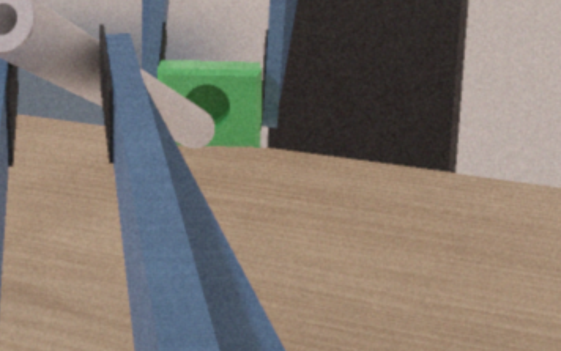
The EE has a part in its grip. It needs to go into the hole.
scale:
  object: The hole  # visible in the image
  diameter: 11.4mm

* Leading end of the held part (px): [195, 128]
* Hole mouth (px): [206, 107]
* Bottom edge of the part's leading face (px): [193, 148]
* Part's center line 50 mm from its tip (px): [136, 95]
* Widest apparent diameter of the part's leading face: 39 px
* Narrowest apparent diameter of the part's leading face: 38 px
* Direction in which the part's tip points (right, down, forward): [0.30, 0.24, 0.92]
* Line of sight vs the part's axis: 14 deg
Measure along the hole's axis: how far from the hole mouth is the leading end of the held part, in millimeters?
Hard to tell when looking along the axis: roughly 0 to 19 mm. A side view would settle it.
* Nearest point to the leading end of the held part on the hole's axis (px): [206, 117]
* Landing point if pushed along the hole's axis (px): [196, 117]
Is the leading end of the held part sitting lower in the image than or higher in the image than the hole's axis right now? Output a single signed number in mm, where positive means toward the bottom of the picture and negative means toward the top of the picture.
+2.6
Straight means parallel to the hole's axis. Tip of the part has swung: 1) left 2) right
2
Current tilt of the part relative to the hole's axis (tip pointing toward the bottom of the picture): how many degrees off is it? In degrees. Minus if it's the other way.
+18
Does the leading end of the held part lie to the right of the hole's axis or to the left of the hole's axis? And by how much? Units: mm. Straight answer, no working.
Left, 2.5 mm
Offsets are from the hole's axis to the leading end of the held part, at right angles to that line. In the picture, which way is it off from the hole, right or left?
left
